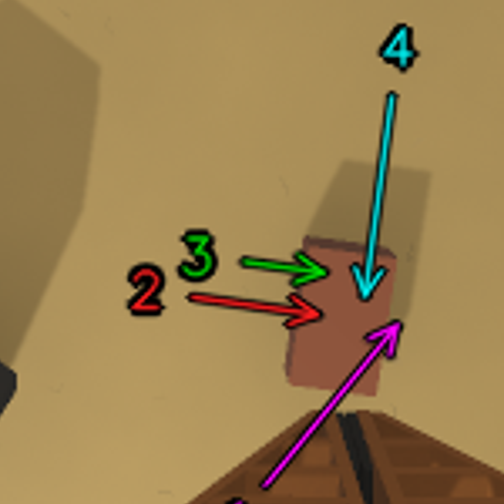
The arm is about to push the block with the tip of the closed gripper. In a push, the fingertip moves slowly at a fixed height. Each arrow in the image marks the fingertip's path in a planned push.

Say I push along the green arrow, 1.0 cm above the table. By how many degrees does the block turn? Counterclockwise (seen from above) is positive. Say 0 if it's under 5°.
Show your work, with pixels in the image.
The push goes from (244, 261) to (323, 272).
In the image, it goes mostly right.
The center of mass is at (339, 314).
The push's line passes above the center of mass.
Pushing right, above the center of mass, turns it clockwise.
Answer: -25
